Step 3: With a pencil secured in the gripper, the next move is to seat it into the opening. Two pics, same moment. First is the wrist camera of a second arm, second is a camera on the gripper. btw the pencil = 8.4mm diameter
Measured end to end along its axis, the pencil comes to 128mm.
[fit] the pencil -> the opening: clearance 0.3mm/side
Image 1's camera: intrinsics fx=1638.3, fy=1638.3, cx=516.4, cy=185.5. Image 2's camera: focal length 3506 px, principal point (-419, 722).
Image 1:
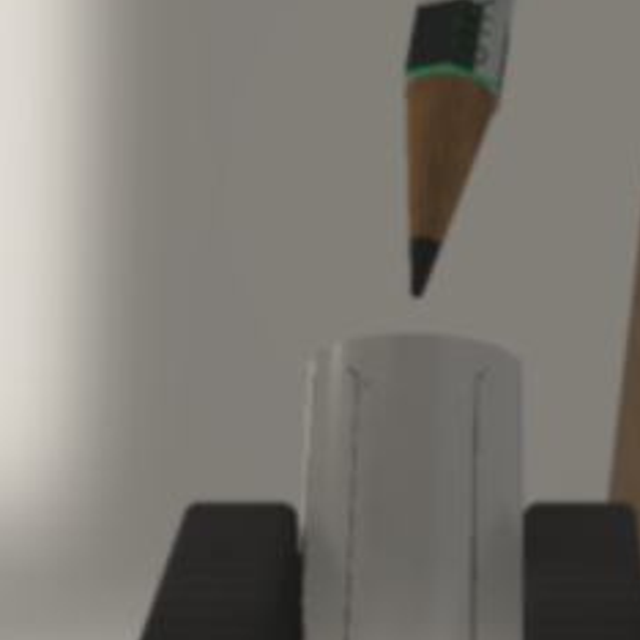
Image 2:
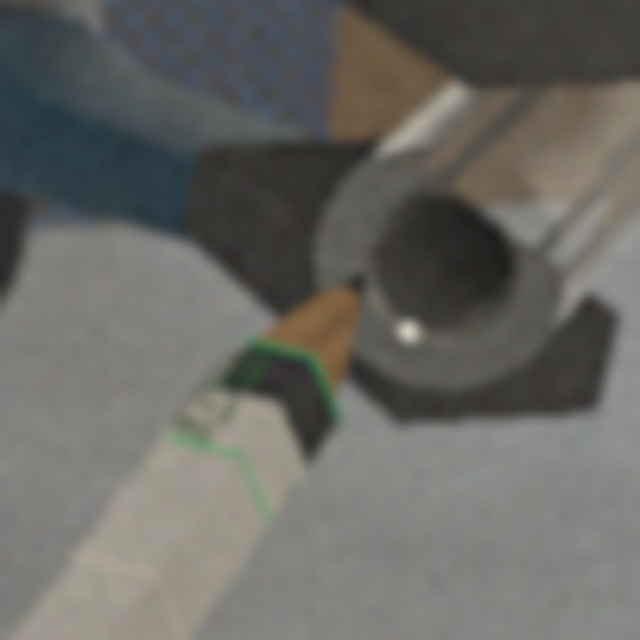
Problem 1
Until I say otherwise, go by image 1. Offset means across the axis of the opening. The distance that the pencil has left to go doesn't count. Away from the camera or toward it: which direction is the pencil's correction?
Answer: Away from the camera.
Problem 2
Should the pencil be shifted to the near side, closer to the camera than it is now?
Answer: No
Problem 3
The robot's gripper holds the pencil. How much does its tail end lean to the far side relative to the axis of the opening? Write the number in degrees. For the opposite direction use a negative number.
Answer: 1
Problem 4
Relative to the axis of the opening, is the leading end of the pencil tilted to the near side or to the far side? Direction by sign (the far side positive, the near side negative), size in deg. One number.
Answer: -1
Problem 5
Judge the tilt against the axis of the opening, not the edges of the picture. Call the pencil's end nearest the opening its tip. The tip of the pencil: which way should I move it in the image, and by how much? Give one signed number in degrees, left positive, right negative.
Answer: -8°
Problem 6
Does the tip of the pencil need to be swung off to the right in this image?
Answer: Yes.
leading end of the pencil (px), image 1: (416, 295)
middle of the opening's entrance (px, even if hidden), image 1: (417, 368)
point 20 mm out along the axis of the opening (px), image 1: (423, 128)
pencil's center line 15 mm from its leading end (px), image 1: (447, 117)
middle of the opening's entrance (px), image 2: (438, 268)
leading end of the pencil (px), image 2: (362, 276)
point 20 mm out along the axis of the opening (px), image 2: (337, 370)
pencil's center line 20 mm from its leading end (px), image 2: (255, 424)
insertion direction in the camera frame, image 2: [0.48, -0.40, 0.78]
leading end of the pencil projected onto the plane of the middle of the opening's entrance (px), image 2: (384, 255)
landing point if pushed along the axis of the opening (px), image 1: (414, 353)
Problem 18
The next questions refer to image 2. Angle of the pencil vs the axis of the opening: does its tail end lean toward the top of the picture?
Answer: no
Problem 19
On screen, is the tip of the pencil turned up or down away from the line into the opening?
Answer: up
